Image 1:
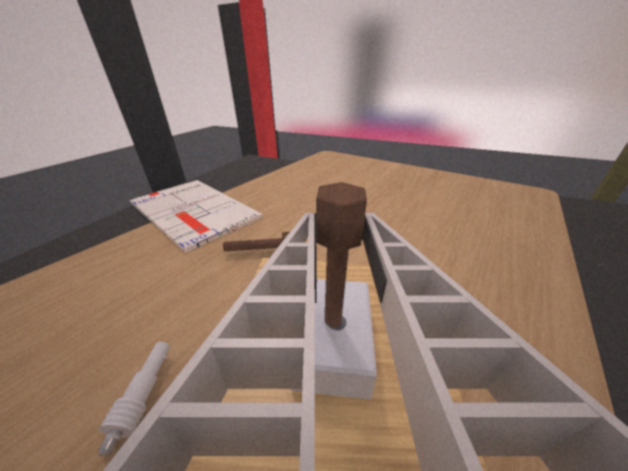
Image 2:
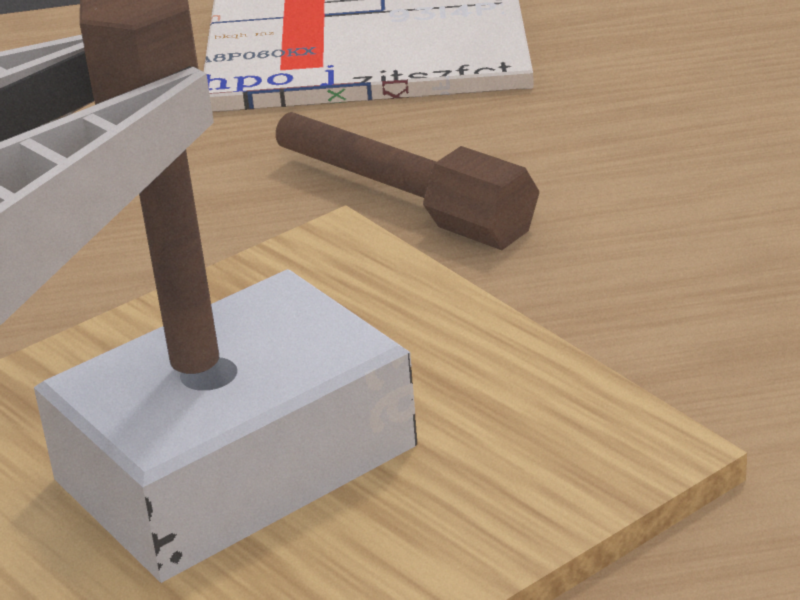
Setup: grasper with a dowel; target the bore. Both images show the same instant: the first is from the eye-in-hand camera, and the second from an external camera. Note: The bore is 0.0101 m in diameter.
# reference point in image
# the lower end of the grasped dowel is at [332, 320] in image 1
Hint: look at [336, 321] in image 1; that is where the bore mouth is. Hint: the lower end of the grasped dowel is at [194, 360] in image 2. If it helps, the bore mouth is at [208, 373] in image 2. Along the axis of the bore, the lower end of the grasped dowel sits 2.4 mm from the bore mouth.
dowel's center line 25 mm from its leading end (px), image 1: [335, 284]
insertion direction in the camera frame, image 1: [0.01, 0.83, 0.55]
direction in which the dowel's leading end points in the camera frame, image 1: [0.00, 0.82, 0.57]
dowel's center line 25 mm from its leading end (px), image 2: [174, 240]
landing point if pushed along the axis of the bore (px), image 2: [196, 371]
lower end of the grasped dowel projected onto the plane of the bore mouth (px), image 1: [332, 323]
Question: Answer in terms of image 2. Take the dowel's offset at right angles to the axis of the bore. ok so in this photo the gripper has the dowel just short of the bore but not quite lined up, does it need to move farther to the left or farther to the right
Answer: farther to the right
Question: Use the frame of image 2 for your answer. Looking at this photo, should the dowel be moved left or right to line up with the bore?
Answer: It should be moved right.
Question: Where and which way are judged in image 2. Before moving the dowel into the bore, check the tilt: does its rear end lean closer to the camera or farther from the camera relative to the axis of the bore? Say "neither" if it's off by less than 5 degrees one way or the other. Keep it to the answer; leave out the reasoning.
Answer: neither
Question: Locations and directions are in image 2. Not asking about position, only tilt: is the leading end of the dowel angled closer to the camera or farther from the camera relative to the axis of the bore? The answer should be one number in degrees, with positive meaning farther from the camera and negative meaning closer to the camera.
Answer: +1
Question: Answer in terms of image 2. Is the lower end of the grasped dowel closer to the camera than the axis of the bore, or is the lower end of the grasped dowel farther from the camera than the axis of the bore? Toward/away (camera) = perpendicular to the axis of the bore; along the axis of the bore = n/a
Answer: farther
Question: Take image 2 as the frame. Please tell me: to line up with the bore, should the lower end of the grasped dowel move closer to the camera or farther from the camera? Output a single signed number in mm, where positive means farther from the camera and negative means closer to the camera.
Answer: -1.1
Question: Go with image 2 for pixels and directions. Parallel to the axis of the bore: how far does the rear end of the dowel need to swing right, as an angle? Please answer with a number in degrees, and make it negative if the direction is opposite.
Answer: +1
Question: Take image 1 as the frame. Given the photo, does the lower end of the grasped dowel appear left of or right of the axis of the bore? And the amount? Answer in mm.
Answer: 1.9 mm left
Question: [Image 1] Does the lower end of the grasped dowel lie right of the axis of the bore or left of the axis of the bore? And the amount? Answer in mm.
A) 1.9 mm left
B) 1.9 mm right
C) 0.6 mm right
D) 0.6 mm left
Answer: A
